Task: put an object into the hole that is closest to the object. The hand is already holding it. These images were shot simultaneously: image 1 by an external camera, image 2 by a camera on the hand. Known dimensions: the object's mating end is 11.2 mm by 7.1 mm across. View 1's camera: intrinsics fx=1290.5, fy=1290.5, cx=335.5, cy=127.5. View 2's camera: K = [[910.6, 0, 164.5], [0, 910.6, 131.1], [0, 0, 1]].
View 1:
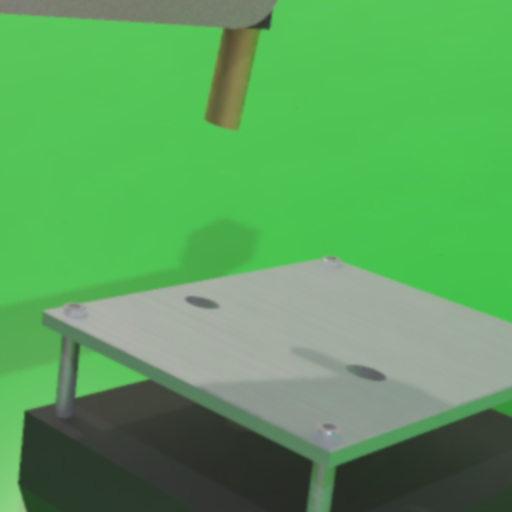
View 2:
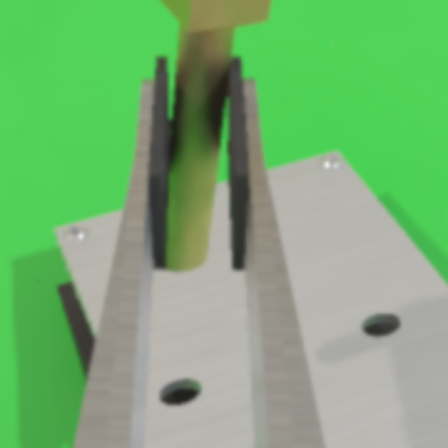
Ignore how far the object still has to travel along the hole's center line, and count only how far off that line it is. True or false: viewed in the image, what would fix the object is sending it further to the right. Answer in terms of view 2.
False
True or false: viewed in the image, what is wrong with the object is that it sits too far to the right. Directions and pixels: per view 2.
True
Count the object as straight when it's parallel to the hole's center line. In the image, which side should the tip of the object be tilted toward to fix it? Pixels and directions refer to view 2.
Right
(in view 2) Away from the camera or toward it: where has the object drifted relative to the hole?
Toward it
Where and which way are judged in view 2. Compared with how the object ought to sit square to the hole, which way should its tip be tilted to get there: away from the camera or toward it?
Away from the camera
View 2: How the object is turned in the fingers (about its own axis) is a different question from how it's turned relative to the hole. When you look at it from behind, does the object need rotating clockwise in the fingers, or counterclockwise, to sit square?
clockwise
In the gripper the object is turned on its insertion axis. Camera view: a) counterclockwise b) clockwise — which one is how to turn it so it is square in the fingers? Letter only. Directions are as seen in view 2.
b
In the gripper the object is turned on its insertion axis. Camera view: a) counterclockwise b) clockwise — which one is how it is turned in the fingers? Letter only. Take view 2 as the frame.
a
